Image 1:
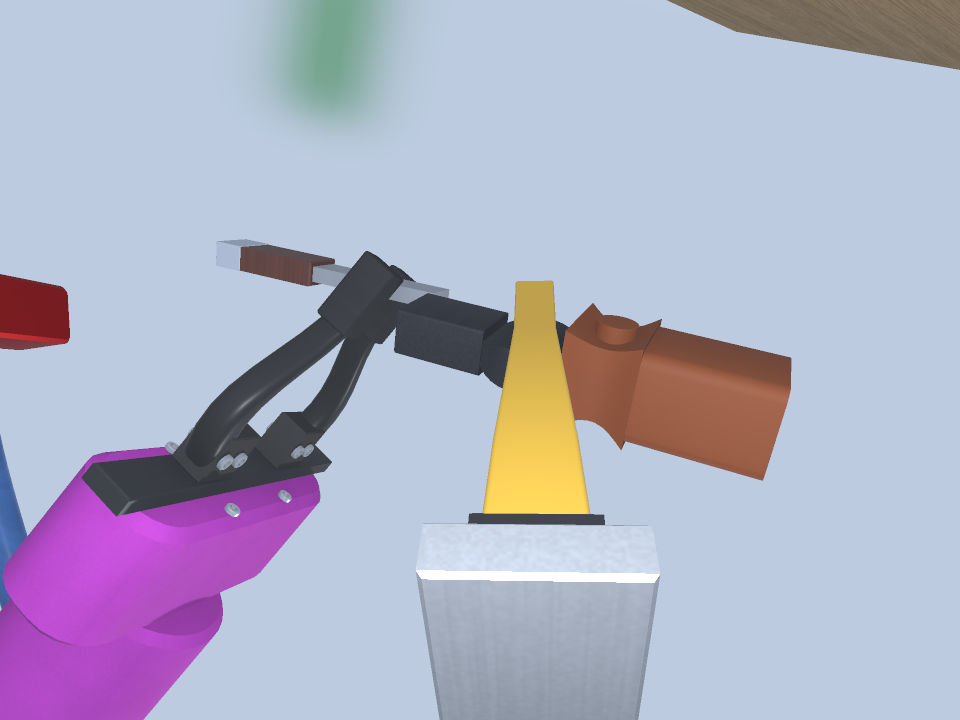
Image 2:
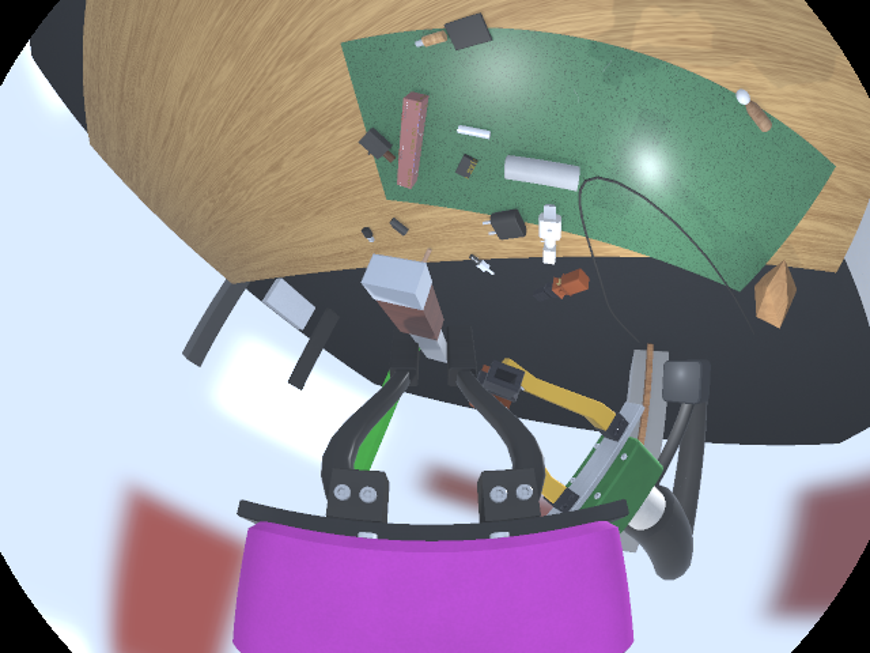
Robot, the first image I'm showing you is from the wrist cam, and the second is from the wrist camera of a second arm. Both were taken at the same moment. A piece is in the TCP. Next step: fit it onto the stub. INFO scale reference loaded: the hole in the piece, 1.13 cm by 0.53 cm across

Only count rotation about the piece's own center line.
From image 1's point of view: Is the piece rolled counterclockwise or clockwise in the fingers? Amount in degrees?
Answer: clockwise, 17°
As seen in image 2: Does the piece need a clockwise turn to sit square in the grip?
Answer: yes
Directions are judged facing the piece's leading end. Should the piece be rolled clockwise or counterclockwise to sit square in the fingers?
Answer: clockwise
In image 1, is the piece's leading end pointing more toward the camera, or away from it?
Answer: away
